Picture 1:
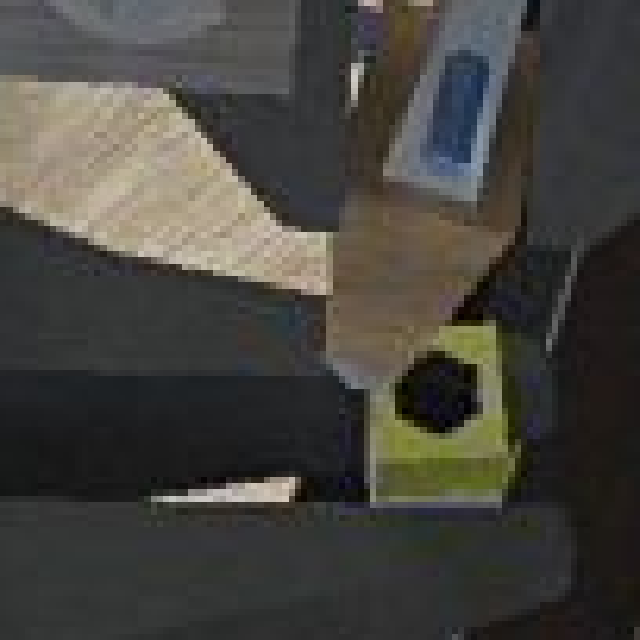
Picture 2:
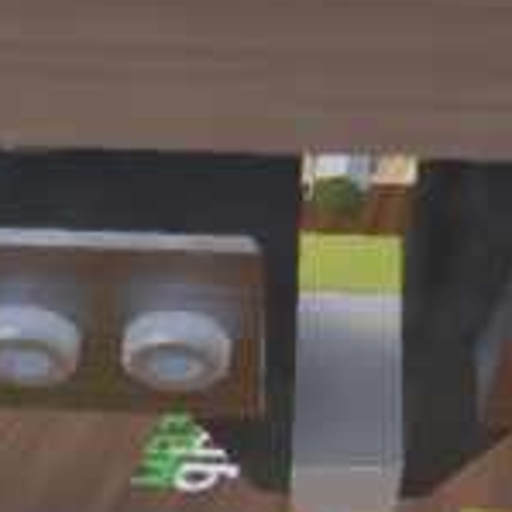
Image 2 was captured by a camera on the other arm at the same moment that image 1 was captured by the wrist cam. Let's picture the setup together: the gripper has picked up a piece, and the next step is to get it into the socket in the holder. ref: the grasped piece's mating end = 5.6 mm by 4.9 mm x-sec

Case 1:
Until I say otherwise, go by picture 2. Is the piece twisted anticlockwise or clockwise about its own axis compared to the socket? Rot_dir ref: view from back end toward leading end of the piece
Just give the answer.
clockwise

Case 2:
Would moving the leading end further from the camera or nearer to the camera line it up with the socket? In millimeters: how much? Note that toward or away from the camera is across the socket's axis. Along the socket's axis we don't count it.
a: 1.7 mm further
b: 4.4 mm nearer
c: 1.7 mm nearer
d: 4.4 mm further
d

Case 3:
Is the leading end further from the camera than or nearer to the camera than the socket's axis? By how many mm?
nearer, 4.4 mm

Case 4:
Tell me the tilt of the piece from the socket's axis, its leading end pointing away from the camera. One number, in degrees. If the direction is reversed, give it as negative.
-6

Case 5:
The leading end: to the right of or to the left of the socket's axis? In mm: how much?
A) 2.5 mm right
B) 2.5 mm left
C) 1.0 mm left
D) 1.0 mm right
C

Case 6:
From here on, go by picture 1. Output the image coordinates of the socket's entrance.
[437, 392]

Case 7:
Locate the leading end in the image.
[365, 350]

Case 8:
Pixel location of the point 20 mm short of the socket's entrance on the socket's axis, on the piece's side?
[446, 249]

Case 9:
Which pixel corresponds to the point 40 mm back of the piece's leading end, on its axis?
[464, 61]

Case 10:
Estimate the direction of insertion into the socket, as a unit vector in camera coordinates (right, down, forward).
[0.03, 0.49, 0.87]

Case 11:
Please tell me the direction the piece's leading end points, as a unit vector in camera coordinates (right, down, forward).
[-0.08, 0.42, 0.90]

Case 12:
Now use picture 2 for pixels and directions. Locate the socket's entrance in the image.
[347, 264]

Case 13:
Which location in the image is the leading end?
[336, 196]

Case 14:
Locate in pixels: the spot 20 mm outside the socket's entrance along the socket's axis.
[349, 107]

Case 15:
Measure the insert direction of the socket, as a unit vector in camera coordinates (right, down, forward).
[-0.05, 0.84, -0.54]

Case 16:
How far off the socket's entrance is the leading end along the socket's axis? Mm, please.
4.2 mm

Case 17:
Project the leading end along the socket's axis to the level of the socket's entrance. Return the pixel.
[336, 232]

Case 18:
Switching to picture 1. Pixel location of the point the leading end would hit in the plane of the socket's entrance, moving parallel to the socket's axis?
[365, 378]

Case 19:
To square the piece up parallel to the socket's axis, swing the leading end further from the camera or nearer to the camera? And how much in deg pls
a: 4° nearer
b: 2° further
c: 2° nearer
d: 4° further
a

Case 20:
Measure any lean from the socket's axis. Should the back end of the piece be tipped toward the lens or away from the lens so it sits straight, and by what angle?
Away from the lens, 4°
